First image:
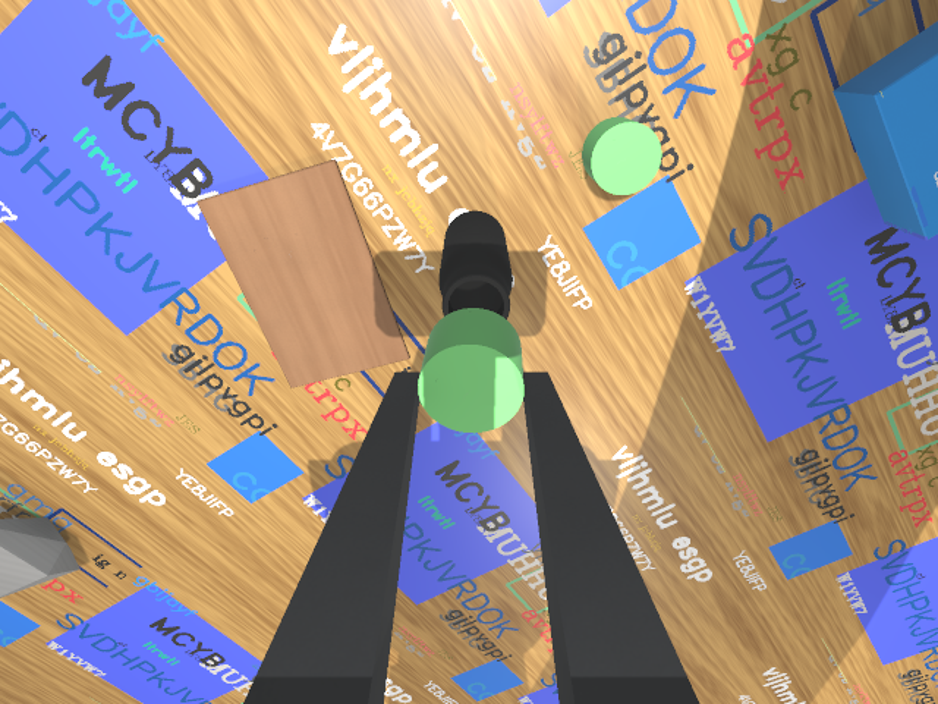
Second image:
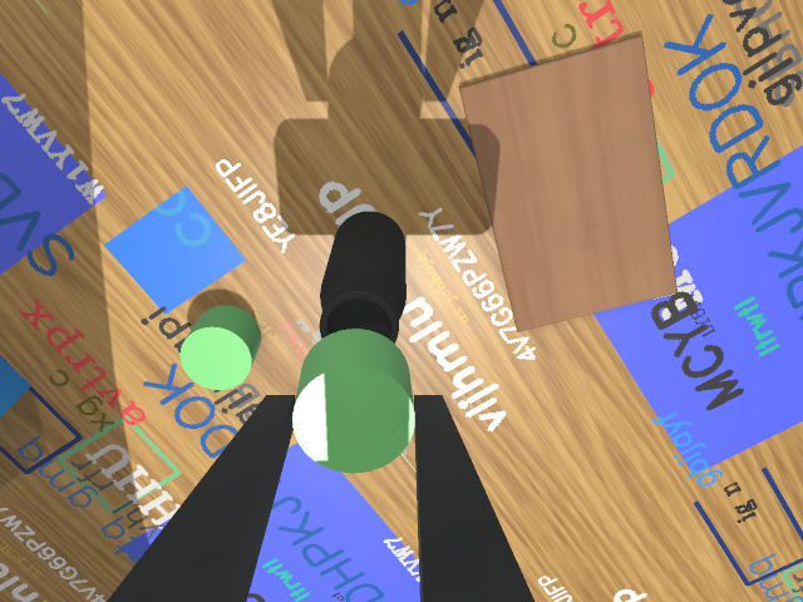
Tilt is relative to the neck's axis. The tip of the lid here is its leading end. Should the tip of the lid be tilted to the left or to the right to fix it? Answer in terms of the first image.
The tip should be tilted to the left.

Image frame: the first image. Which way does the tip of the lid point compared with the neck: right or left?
Right

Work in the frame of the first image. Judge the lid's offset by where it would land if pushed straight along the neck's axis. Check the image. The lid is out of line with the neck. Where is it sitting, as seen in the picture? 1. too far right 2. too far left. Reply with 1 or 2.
2

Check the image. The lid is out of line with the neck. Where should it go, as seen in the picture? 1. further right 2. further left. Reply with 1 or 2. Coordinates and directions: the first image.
1

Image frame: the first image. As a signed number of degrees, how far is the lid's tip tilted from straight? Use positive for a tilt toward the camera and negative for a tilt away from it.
+2°

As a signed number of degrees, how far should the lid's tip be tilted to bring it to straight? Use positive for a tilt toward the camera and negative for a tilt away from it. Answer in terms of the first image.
-2°
